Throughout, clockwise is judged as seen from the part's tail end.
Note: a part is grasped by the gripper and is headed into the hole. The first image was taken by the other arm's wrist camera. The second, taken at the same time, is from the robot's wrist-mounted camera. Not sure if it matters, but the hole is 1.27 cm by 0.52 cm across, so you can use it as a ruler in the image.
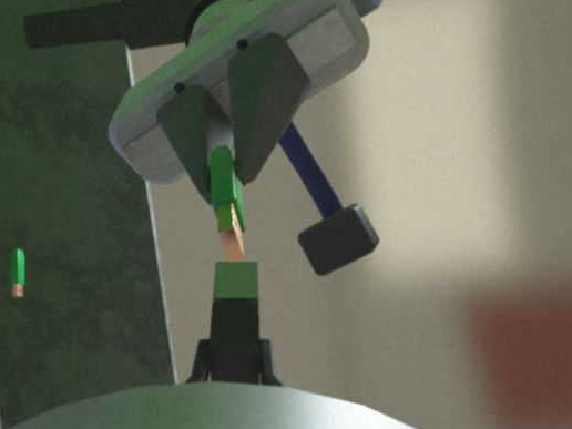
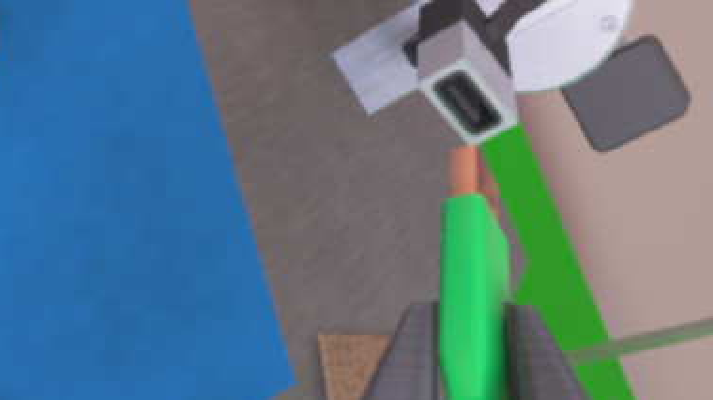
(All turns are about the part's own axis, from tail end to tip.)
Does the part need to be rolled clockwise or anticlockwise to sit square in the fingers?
Clockwise
